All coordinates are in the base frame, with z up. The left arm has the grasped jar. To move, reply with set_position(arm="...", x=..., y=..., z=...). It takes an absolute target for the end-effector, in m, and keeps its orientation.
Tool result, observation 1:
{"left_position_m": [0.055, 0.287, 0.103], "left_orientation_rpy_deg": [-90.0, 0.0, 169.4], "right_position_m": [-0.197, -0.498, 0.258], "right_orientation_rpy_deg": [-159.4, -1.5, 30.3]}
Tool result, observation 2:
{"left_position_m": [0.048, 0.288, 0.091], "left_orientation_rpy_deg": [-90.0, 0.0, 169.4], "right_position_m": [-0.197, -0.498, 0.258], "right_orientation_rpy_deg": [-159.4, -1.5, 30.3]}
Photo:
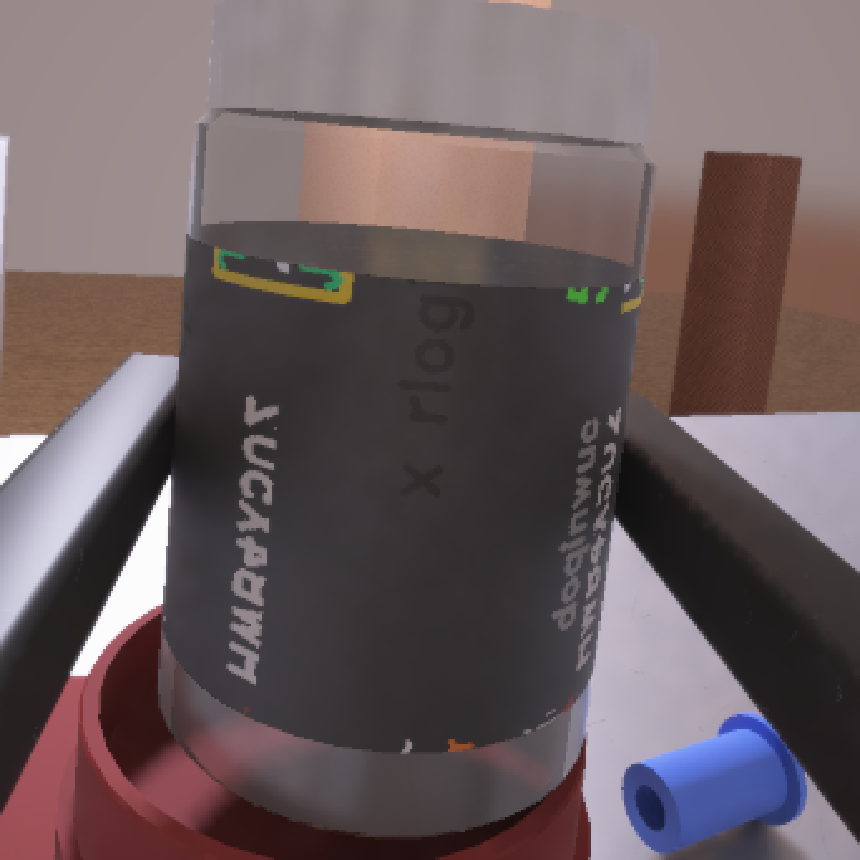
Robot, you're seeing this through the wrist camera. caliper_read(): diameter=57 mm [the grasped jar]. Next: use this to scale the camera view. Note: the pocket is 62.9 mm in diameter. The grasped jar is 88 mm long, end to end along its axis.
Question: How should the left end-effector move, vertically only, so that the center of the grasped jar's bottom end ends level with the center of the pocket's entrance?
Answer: set_position(arm="left", x=0.048, y=0.288, z=0.091)

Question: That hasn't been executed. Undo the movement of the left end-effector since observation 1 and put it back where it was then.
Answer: set_position(arm="left", x=0.055, y=0.287, z=0.103)
